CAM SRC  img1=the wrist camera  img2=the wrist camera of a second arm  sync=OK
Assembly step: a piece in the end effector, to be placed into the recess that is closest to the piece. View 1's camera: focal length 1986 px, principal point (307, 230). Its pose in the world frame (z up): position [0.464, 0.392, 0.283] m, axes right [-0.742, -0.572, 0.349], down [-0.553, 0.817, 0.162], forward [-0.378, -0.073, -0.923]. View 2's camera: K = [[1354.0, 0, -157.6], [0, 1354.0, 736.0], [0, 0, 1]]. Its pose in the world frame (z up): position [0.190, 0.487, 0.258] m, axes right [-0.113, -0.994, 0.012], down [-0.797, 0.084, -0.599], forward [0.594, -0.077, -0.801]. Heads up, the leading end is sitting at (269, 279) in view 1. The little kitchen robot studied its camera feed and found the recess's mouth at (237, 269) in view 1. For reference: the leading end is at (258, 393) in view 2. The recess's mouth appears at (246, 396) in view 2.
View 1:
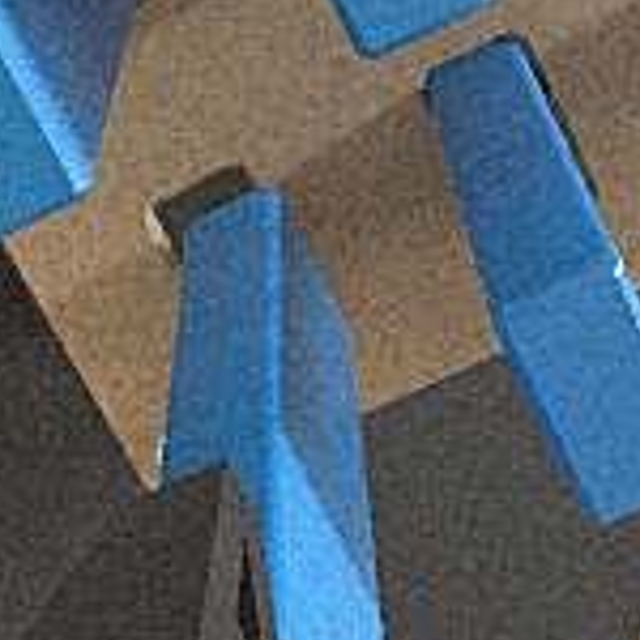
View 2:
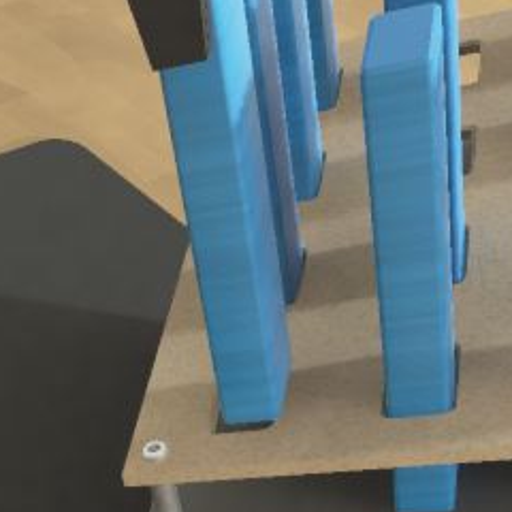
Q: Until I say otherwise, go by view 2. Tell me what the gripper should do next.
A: Move the piece 2.4 mm to the left and 2.5 mm away from the viewer. Then slide it straight in.
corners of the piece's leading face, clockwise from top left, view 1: (194, 224), (270, 190), (343, 333), (269, 366)
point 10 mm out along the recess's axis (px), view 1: (236, 305)
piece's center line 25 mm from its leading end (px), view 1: (270, 378)
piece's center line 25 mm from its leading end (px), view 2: (240, 277)
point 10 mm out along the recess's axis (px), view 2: (238, 353)
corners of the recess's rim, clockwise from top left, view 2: (224, 368), (281, 362), (268, 426), (209, 432)
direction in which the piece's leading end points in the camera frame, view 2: [0.34, 0.65, 0.68]
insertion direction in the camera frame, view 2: [0.34, 0.65, 0.68]
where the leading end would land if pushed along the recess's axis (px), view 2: (259, 401)
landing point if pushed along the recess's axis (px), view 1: (269, 273)
